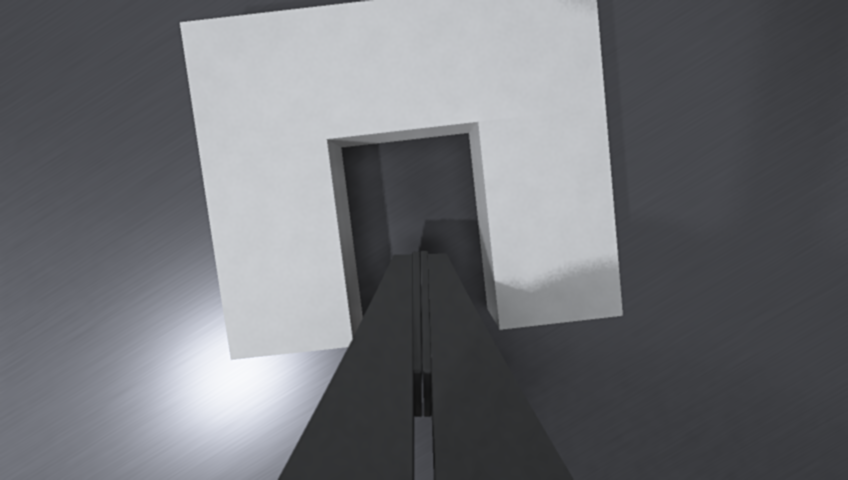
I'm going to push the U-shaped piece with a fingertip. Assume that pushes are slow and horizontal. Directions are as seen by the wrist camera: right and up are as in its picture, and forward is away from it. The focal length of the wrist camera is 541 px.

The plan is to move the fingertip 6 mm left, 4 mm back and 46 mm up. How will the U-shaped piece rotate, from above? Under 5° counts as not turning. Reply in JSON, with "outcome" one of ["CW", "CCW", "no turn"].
{"outcome": "no turn"}
